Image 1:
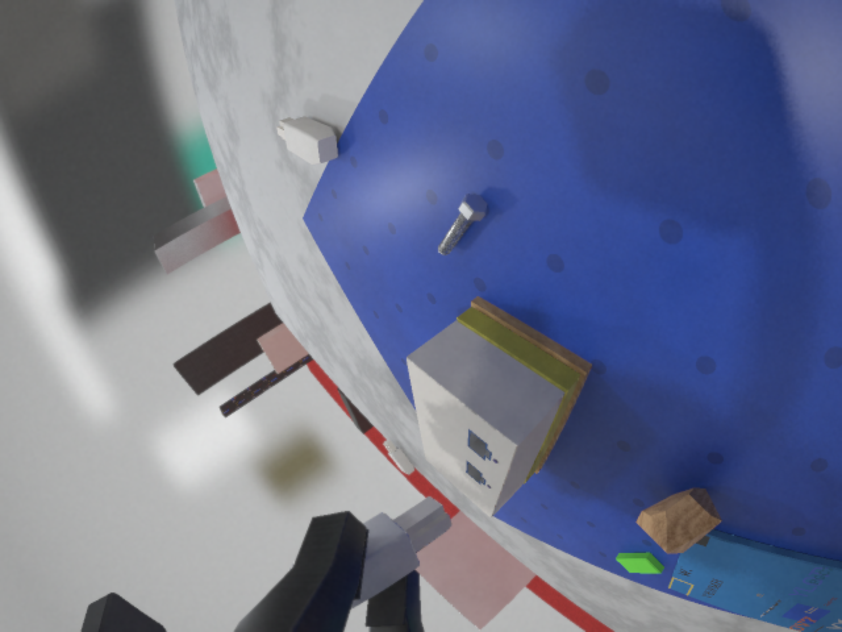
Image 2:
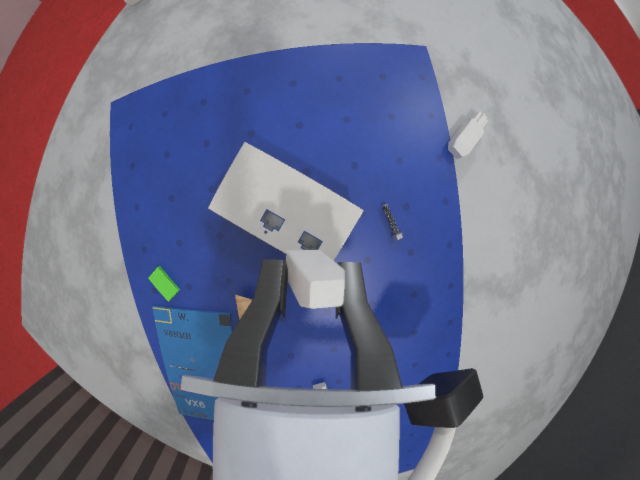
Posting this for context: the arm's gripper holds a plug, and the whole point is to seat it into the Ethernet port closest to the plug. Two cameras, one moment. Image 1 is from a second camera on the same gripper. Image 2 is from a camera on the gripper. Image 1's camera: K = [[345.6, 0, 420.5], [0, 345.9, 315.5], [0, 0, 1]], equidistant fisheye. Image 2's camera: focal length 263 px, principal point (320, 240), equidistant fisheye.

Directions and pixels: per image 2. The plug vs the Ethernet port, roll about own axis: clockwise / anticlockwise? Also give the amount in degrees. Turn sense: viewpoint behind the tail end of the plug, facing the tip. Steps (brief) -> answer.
Across its tip, its midline runs from (286, 256) to (308, 256)
Matched to the Ethernet port, that would run from (288, 251) to (306, 261)
So it's rolled about 29° anticlockwise
So: 29 degrees anticlockwise
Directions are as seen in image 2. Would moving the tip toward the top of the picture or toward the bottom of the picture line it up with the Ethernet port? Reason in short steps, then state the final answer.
Tip at (297, 256), Ethernet port at (310, 241)
Gap along the axis ≈ 24.3 mm
Pushed straight in, it lands at (298, 248)
Its miss has a component of 6.8 px toward the bottom of the picture
Scale that way ≈ 1.61 px/mm
Offset = 6.8 / 1.61 = 4.2 mm
So: up
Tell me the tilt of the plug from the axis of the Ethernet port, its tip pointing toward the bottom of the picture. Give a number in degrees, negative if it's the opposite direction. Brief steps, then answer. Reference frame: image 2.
Tip at (297, 256)
50 mm back along its center line: (326, 293)
If it were straight, that would be at (293, 284)
The difference has a component of 9.8 px toward the bottom of the picture
At about 2.77 px/mm, that's 9.8 / 2.77 = 3.5 mm
Its tail end leans asin(3.5 / 50) = 4° that way, so its tip points toward the top of the picture
So: -4
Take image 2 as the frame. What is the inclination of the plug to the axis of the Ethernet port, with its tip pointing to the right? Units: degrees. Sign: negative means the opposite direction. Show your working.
Tip at (297, 256)
50 mm back along its center line: (326, 293)
If it were straight, that would be at (293, 284)
The difference has a component of 32.5 px to the right
At about 2.93 px/mm, that's 32.5 / 2.93 = 11.1 mm
Its tail end leans asin(11.1 / 50) = 13° that way, so its tip points to the left
So: -13
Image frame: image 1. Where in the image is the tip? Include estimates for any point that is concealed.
(439, 512)
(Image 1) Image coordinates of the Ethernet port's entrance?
(477, 445)
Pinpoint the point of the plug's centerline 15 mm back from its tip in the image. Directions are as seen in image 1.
(401, 538)
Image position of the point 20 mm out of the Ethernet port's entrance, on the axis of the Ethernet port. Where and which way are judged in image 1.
(433, 485)
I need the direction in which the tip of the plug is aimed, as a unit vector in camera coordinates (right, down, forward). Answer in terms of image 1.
[0.77, -0.30, 0.56]
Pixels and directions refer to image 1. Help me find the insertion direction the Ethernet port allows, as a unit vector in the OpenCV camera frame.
[0.74, -0.50, 0.44]
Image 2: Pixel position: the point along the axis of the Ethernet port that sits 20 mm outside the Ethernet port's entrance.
(311, 246)
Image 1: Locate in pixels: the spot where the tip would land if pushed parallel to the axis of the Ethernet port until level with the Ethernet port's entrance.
(492, 463)
